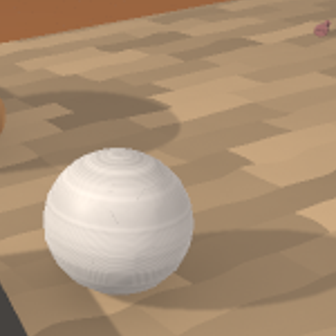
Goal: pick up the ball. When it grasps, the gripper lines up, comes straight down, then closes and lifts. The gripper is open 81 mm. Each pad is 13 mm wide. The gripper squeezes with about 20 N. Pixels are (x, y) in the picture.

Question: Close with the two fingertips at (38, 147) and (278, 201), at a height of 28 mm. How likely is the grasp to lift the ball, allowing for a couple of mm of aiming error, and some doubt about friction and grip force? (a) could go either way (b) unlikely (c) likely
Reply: b
